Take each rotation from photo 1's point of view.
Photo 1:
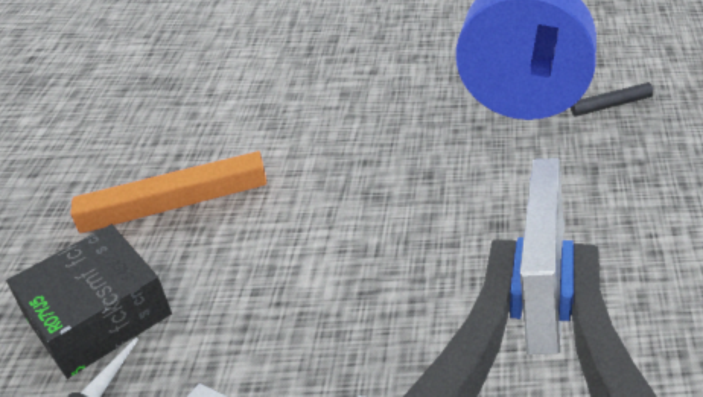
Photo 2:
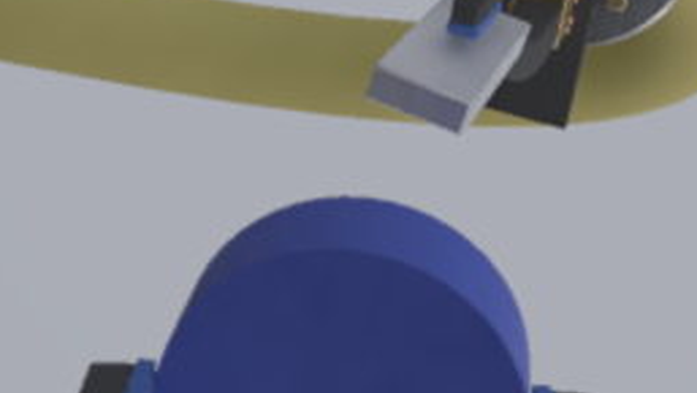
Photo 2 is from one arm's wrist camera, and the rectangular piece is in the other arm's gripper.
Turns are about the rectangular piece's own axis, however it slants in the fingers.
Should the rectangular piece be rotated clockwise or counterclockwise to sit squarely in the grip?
clockwise
